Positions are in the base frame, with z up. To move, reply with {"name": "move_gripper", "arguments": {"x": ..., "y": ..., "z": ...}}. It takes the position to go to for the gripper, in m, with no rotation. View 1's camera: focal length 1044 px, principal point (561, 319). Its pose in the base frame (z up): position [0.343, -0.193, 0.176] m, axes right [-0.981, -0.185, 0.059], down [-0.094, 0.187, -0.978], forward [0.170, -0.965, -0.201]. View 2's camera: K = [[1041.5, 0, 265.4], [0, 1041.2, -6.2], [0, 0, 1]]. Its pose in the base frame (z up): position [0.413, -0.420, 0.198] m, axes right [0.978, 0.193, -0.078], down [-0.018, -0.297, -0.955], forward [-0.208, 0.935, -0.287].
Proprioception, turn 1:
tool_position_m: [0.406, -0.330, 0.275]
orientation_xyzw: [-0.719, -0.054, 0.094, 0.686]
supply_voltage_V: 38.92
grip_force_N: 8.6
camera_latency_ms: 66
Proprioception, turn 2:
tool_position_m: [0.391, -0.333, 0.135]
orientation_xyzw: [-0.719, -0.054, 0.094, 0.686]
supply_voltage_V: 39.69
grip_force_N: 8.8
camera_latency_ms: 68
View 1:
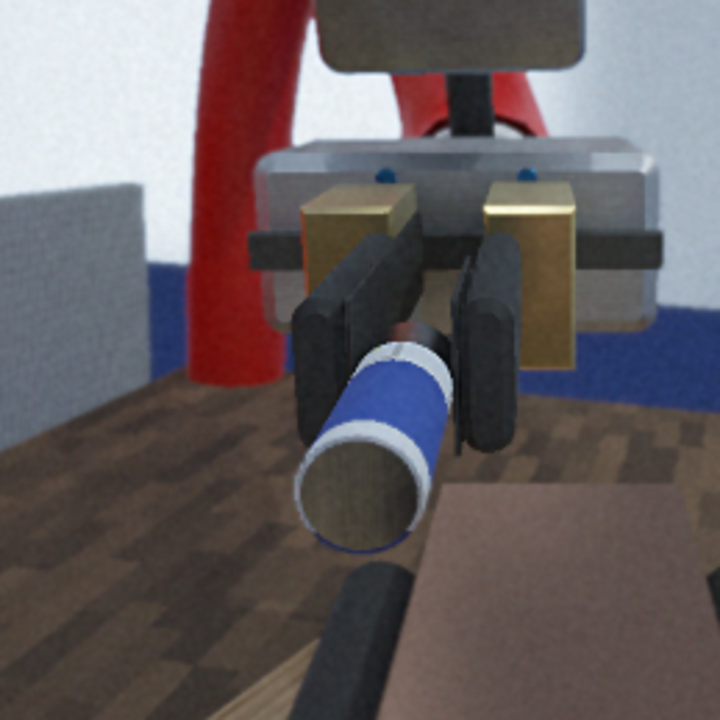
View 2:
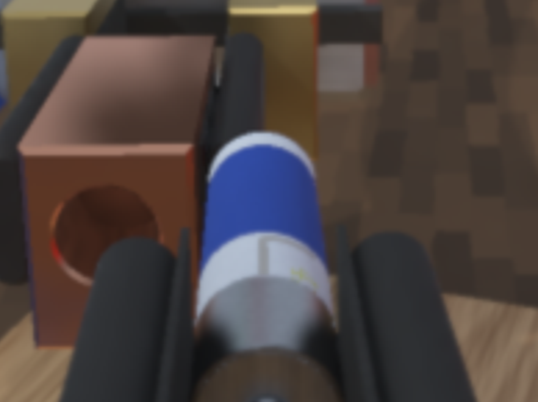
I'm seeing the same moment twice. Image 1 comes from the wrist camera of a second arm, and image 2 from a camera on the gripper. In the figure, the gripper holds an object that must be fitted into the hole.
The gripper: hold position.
{"name": "move_gripper", "arguments": {"x": 0.391, "y": -0.333, "z": 0.135}}
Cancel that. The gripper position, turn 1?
[0.406, -0.330, 0.275]
